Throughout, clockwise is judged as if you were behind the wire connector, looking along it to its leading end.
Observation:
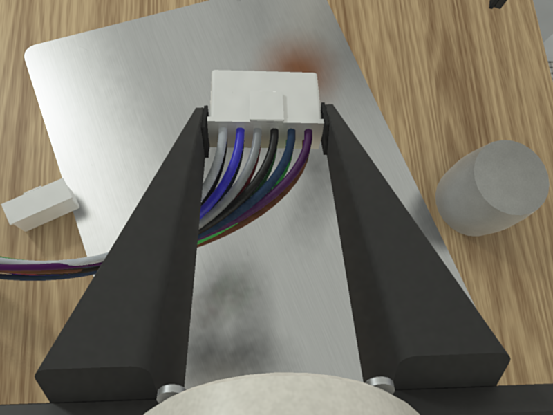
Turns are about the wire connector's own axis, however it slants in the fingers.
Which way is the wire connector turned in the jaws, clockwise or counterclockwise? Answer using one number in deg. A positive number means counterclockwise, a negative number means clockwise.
-4
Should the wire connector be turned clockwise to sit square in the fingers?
No
